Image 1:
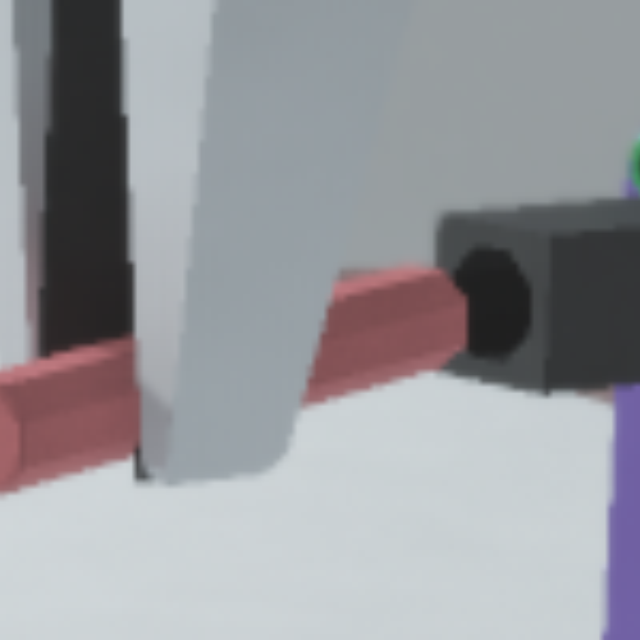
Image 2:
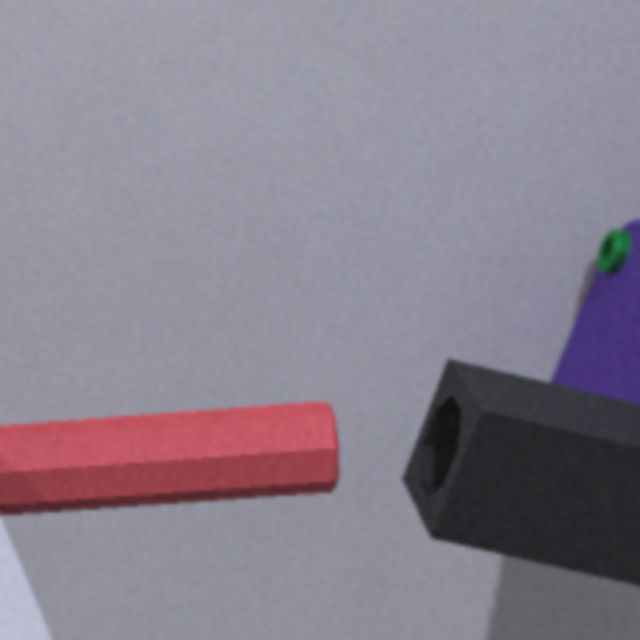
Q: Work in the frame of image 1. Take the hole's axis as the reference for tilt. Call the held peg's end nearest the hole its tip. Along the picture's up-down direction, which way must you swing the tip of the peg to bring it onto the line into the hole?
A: Downward
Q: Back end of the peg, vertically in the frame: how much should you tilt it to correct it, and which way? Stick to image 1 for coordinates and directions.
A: 4°, up
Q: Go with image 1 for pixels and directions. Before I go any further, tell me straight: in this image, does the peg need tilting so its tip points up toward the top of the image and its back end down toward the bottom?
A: No
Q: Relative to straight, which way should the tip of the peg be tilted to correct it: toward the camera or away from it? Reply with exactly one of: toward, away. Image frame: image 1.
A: toward
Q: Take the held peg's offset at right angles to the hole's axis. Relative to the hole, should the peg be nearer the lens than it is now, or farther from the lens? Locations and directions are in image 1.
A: Farther
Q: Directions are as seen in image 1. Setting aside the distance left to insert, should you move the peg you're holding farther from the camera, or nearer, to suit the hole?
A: Farther
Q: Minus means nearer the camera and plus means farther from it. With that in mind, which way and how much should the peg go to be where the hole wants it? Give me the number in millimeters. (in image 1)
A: +3 mm
